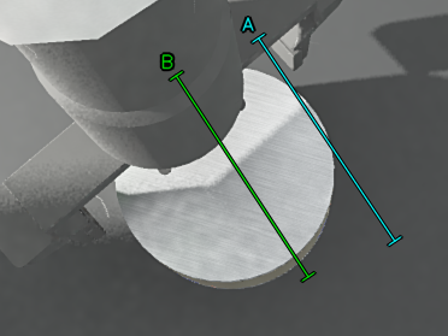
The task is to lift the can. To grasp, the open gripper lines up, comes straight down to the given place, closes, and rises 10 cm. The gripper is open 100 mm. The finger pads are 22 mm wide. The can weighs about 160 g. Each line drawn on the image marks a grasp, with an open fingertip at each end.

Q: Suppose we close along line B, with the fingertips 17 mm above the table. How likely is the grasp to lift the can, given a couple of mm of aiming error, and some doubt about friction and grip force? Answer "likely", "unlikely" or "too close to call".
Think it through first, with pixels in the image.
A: Open fingertips: (176, 75) and (308, 276)
Way in: clear.
The fingers overlap it by 18 mm from their tips.
Width at the pads: 84 mm
Once gripped, the pads press on it head-on.
Weight: about 160 g
Center of mass: (228, 181), 6 mm horizontally from the middle of where it's gripped
The pads can hold that.
Answer: likely
